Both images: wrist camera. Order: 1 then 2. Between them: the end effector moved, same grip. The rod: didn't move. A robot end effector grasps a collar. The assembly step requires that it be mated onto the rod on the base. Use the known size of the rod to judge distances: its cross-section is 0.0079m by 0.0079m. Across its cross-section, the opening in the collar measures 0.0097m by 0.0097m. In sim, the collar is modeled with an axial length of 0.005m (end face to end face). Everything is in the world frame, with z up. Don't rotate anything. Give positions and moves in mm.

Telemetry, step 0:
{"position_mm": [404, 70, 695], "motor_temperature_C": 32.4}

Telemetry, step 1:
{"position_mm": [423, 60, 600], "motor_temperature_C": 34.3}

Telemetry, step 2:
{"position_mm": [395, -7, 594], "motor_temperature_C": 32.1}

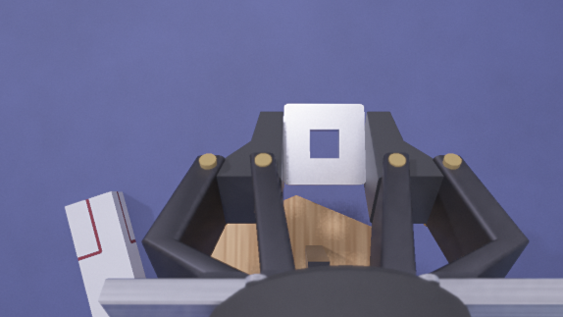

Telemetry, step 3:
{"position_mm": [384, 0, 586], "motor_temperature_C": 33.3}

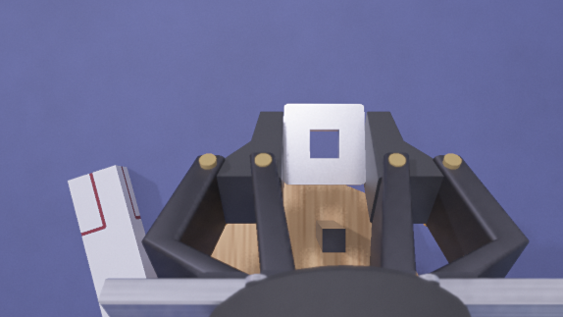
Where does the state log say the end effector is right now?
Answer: [384, 0, 586]
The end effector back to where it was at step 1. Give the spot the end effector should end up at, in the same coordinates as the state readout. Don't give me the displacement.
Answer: [423, 60, 600]
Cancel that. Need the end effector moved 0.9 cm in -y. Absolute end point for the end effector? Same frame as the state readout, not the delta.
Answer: [384, -9, 586]
